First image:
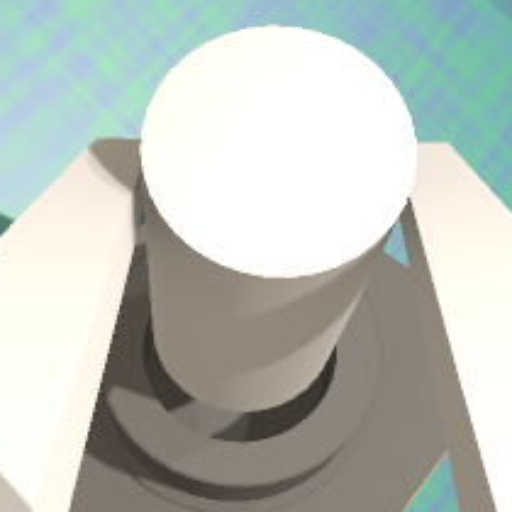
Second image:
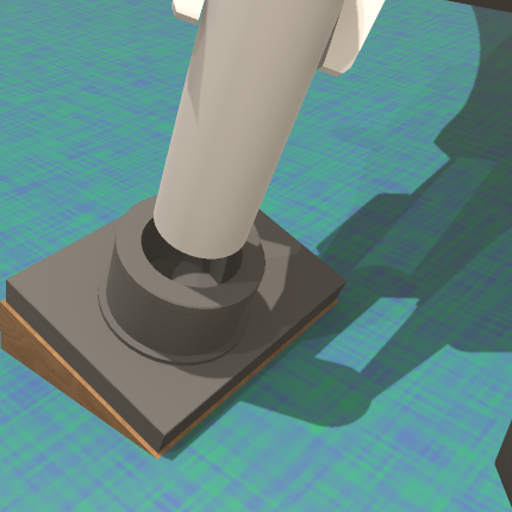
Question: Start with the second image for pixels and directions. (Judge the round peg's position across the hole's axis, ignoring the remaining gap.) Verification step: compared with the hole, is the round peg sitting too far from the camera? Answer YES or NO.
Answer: NO
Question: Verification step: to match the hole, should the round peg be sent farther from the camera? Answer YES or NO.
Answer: YES
